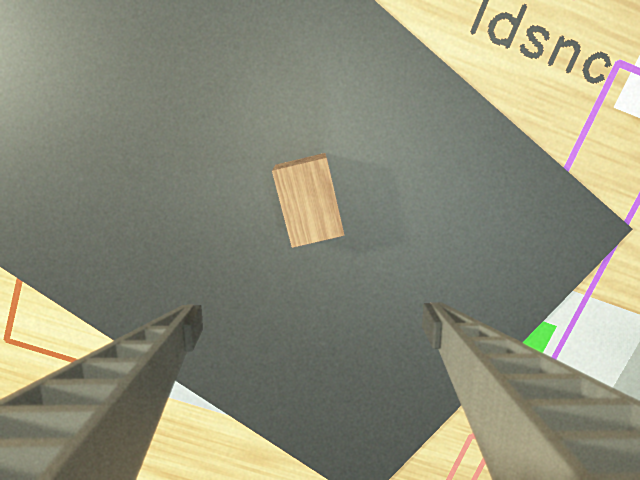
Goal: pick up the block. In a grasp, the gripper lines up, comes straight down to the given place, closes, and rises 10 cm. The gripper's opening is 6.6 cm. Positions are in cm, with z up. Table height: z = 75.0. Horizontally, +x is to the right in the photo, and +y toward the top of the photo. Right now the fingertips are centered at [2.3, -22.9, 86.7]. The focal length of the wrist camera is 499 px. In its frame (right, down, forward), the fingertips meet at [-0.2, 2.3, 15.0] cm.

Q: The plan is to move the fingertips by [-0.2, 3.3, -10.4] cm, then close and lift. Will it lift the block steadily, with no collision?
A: Yes

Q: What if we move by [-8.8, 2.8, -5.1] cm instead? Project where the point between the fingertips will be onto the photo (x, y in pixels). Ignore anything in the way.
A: [82, 195]

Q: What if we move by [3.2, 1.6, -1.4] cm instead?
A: [411, 250]

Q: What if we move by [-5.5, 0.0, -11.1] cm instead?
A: [205, 227]

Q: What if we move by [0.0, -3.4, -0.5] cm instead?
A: [313, 404]

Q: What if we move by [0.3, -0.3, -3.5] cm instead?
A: [320, 285]

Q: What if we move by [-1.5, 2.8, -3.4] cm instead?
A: [269, 201]

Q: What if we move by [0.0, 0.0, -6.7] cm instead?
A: [312, 251]

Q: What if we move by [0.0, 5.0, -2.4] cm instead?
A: [312, 141]
